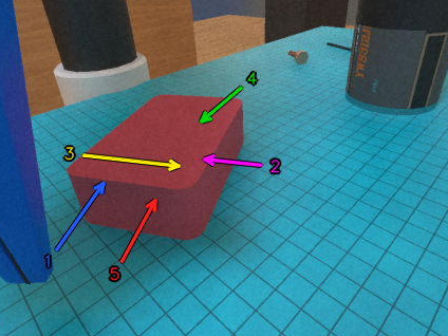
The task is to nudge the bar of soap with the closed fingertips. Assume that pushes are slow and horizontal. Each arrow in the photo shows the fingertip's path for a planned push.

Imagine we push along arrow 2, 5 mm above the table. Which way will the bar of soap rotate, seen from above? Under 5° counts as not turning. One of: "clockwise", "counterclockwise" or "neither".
counterclockwise
